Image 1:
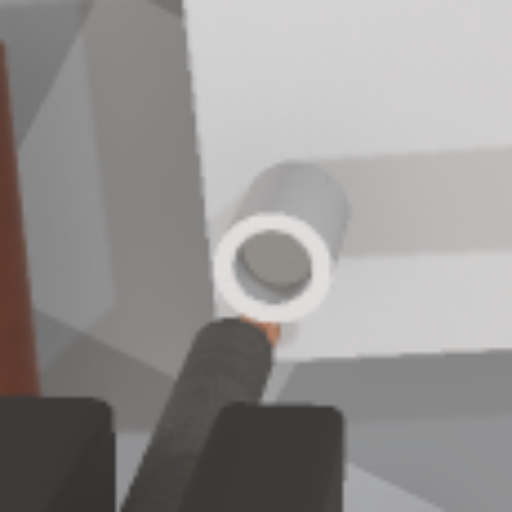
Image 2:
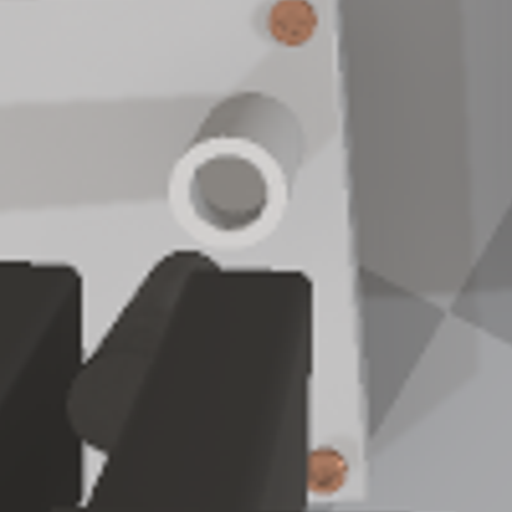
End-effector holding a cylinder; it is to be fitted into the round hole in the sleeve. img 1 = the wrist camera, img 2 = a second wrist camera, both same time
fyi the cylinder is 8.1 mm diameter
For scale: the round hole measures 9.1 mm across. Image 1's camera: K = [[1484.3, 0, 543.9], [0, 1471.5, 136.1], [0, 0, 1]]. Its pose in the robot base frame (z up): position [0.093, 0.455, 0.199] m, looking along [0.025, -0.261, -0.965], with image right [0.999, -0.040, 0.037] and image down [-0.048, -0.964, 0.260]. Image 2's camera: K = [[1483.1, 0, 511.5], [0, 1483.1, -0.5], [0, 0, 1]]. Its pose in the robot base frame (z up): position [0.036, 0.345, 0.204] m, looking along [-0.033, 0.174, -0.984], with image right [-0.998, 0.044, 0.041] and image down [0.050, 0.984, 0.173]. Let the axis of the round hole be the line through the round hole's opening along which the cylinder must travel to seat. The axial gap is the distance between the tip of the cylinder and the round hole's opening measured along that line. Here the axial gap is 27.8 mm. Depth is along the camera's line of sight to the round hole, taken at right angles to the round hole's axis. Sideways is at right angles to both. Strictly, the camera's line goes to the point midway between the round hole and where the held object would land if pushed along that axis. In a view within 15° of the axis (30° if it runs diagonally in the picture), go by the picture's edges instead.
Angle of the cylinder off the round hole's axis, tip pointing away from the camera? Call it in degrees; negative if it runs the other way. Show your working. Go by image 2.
If it were straight, the cylinder would be seen about 23° from end-on
It's seen about 17° from end-on
Its rear end leans 23 - 17 = 6° closer to the camera, so its tip points farther from the camera
Answer: 6

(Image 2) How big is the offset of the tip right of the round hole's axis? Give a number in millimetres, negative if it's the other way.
0.6
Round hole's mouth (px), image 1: (272, 268)
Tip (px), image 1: (232, 353)
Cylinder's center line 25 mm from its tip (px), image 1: (176, 503)
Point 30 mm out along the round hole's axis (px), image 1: (229, 375)
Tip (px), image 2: (186, 290)
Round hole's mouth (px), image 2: (227, 193)
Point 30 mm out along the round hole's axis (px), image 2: (182, 285)
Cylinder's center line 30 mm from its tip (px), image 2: (130, 388)
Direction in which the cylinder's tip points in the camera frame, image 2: [-0.07, -0.07, 1.00]
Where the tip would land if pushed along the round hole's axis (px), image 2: (227, 203)
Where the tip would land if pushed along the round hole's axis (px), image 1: (272, 258)
